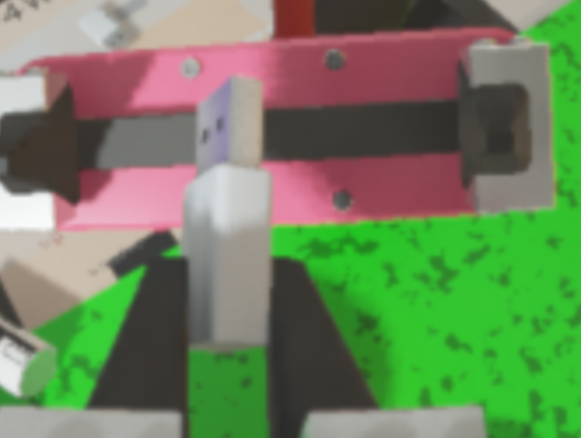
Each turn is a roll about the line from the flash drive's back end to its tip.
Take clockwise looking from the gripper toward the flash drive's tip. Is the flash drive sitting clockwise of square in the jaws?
yes
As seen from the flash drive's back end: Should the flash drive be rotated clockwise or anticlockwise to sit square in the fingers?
anticlockwise
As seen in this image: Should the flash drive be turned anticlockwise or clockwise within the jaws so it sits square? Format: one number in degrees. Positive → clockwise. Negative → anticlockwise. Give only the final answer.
-18
